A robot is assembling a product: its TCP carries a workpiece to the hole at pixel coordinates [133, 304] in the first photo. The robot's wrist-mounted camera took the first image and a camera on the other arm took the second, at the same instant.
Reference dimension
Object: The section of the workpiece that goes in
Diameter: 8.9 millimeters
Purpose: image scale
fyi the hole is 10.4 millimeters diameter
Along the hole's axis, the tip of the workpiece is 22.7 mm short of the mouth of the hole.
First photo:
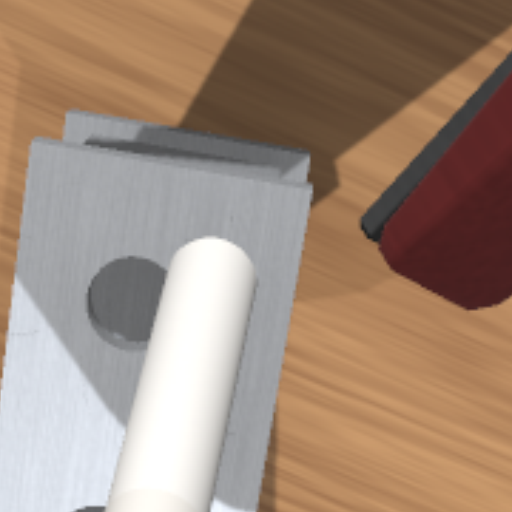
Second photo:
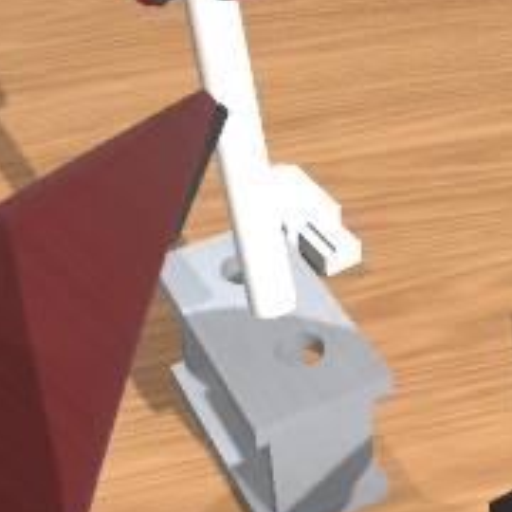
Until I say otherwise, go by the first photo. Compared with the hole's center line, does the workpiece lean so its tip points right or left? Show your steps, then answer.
Tip at [213, 273]
30 mm back along its center line: [170, 459]
If it were straight, that would be at [200, 329]
The difference has a component of 32.6 px left
At about 11.52 px/mm, that's 32.6 / 11.52 = 2.8 mm
Its back end leans asin(2.8 / 30) = 5° that way, so its tip points right
Answer: Right

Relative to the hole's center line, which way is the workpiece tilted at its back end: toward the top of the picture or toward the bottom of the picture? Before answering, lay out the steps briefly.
Tip at [213, 273]
30 mm back along its center line: [170, 459]
If it were straight, that would be at [200, 329]
The difference has a component of 136.5 px toward the bottom of the picture
At about 11.46 px/mm, that's 136.5 / 11.46 = 11.9 mm
Its back end leans asin(11.9 / 30) = 23° that way, so its tip points toward the top of the picture
Answer: Down

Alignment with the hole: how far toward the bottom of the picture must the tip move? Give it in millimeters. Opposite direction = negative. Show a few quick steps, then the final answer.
Tip at [213, 273], hole at [133, 304]
Gap along the axis ≈ 22.7 mm
Pushed straight in, it lands at [221, 240]
Its miss has a component of 64.6 px toward the top of the picture
Scale that way ≈ 9.28 px/mm
Offset = 64.6 / 9.28 = 7.0 mm
Answer: 7.0

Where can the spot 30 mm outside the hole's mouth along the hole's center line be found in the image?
[109, 358]

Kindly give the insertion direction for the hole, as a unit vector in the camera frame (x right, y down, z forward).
[0.03, -0.38, 0.92]

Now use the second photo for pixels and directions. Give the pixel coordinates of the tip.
[273, 309]

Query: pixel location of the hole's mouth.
[299, 349]

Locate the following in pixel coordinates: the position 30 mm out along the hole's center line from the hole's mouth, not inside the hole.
[293, 237]

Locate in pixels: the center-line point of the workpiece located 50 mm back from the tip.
[218, 40]

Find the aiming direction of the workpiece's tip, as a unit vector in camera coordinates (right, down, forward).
[0.14, 0.89, 0.43]

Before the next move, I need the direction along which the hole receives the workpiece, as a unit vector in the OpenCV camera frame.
[-0.05, 0.68, 0.73]

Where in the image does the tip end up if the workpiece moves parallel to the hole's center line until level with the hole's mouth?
[280, 391]
